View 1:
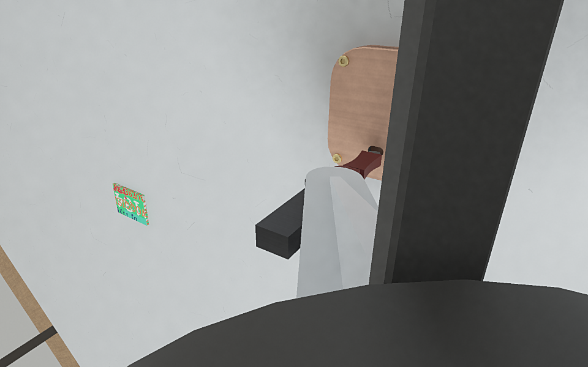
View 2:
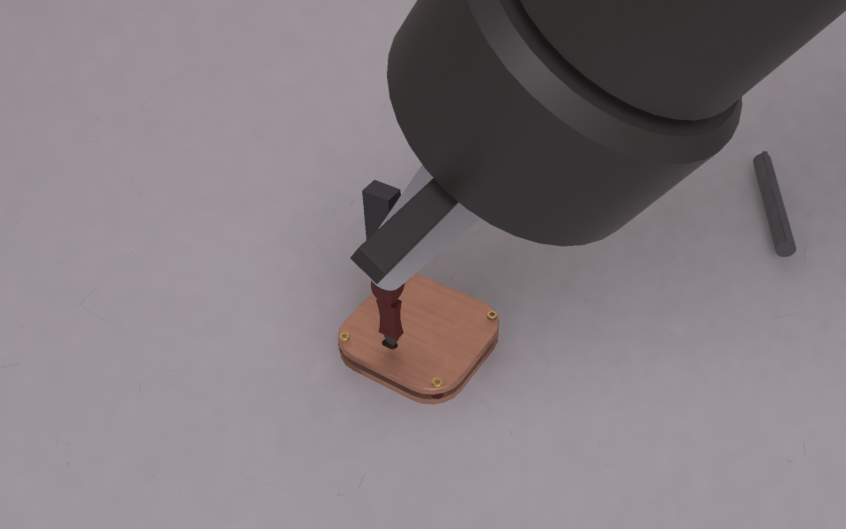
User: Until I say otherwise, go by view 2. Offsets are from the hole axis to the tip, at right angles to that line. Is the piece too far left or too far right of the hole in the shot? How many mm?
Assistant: Right, 1 mm

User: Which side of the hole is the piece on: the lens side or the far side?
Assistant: the lens side

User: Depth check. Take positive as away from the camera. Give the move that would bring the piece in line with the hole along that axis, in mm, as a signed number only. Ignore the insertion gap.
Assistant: +1

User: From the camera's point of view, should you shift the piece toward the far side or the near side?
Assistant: The far side
